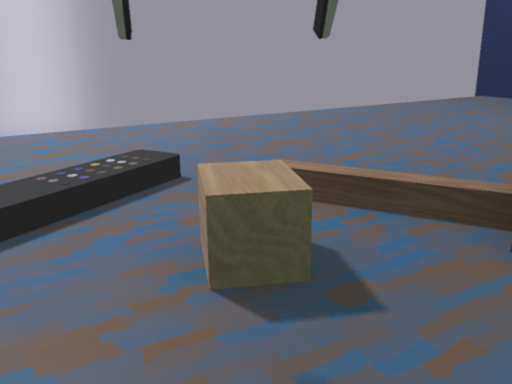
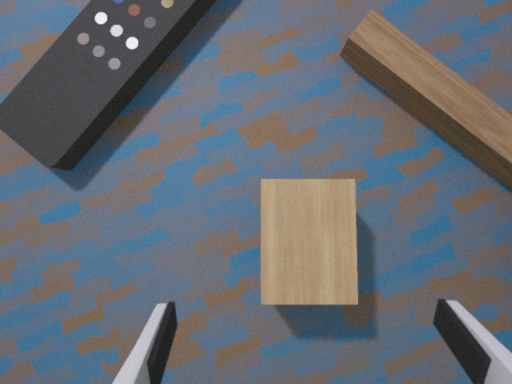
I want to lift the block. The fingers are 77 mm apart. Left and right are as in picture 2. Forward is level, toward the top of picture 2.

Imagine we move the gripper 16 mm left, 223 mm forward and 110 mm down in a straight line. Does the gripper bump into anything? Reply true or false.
true
